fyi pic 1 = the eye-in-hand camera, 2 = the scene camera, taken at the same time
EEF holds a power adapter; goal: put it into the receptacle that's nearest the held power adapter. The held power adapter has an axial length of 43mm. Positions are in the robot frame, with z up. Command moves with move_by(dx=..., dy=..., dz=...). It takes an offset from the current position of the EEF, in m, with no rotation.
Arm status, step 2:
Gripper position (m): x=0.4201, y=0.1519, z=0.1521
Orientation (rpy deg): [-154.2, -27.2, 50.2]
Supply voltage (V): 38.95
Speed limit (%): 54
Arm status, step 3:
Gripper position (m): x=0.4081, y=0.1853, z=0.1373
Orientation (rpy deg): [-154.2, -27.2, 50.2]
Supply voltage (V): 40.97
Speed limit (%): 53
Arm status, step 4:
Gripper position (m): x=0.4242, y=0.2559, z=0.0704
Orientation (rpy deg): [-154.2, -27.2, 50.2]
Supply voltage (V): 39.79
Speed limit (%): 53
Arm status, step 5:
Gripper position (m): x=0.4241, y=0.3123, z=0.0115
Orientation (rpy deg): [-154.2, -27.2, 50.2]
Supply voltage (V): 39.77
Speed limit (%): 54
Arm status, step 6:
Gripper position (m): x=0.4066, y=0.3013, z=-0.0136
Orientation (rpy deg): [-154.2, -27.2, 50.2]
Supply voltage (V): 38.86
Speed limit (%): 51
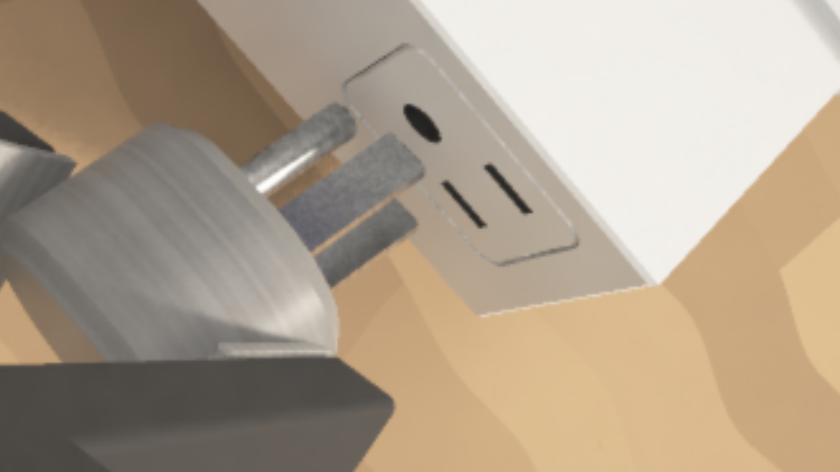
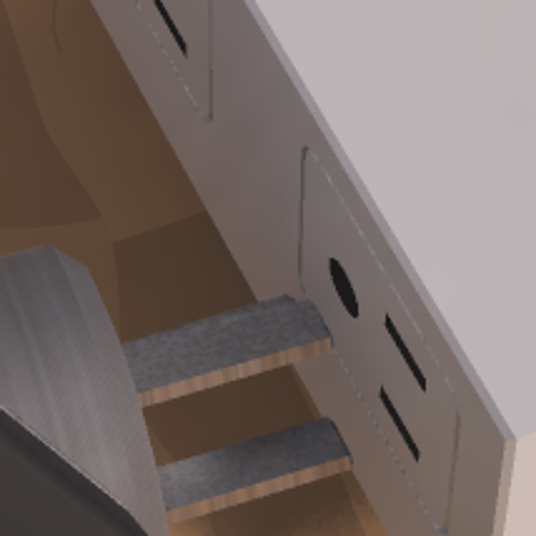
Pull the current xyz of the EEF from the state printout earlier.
x=0.4066, y=0.3013, z=-0.0136
